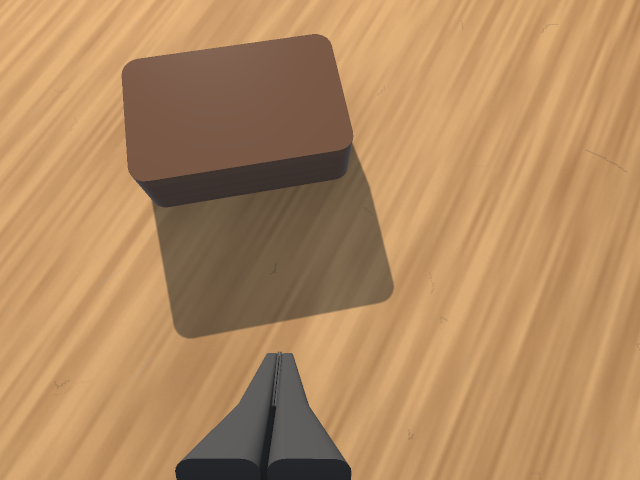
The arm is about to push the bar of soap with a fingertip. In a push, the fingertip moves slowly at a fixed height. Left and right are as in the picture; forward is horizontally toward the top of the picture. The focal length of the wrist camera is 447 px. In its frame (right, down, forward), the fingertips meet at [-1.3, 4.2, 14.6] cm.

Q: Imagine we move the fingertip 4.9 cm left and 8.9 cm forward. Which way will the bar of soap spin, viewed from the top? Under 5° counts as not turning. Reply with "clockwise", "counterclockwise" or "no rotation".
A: clockwise
